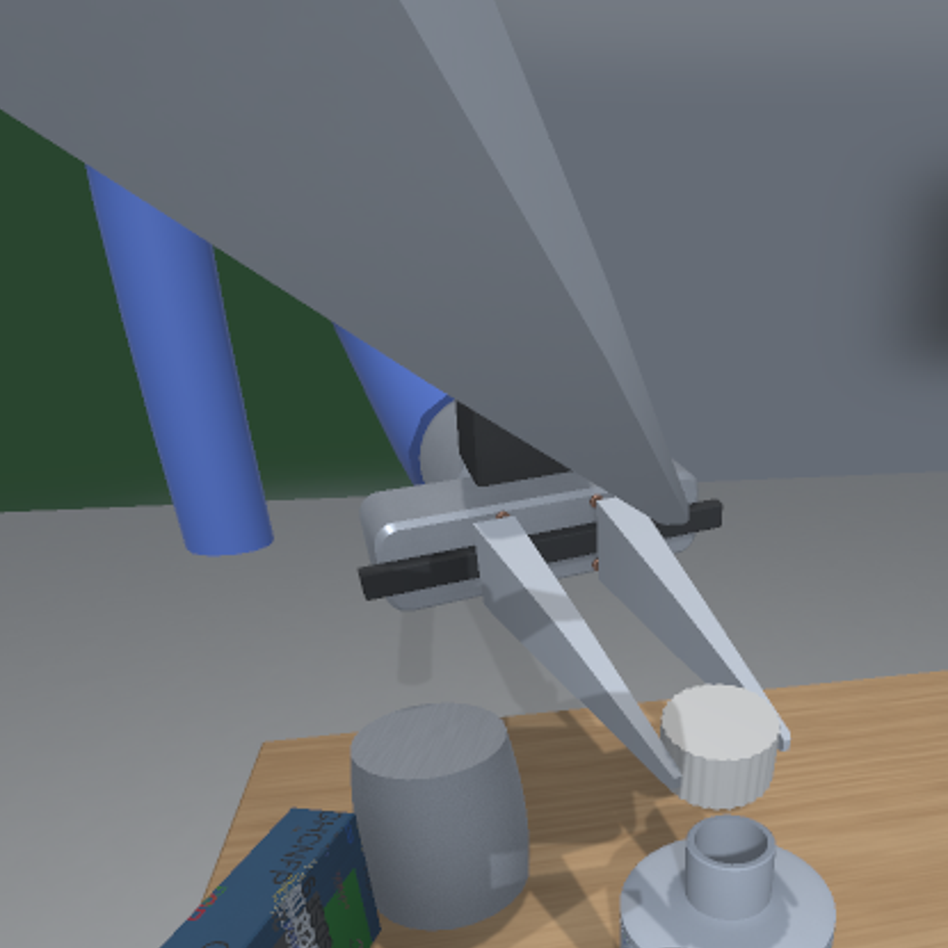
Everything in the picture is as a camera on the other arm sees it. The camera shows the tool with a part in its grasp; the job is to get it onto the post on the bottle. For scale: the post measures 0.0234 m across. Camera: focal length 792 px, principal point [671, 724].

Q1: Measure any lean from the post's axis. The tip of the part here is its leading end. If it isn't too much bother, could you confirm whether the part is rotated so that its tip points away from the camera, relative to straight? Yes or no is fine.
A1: Yes

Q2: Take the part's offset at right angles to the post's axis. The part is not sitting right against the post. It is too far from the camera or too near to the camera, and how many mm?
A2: Too far from the camera, by 9.3 mm.

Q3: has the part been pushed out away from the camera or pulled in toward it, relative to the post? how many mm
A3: pushed out away from the camera, 9.3 mm

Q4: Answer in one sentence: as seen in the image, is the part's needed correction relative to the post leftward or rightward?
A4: Its needed correction is rightward.
